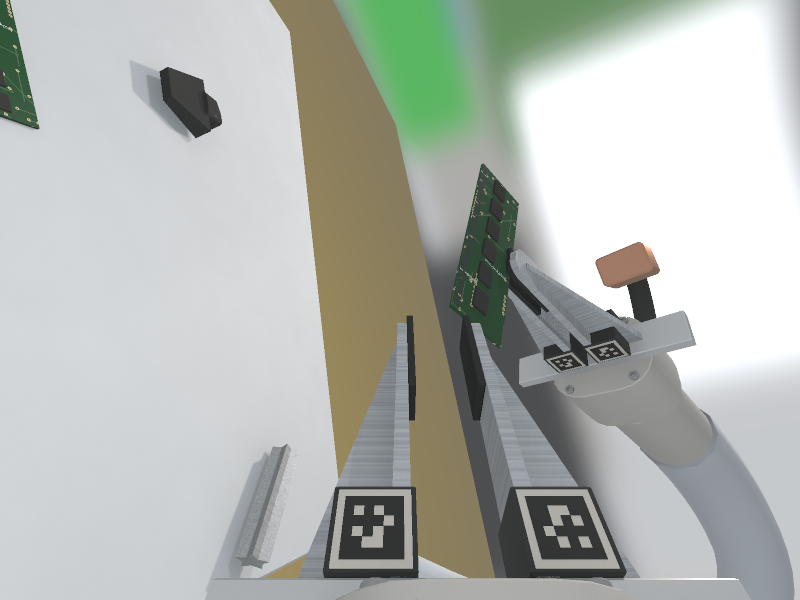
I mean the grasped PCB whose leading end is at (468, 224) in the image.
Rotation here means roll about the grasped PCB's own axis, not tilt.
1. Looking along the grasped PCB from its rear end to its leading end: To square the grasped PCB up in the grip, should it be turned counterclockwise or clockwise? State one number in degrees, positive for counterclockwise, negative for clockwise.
-4.3
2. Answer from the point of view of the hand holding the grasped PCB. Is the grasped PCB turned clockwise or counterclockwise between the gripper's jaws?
counterclockwise
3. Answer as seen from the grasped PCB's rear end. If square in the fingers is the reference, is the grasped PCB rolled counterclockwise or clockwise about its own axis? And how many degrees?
4.3° counterclockwise
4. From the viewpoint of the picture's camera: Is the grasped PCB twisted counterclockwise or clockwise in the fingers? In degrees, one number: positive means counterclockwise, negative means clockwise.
-4.3
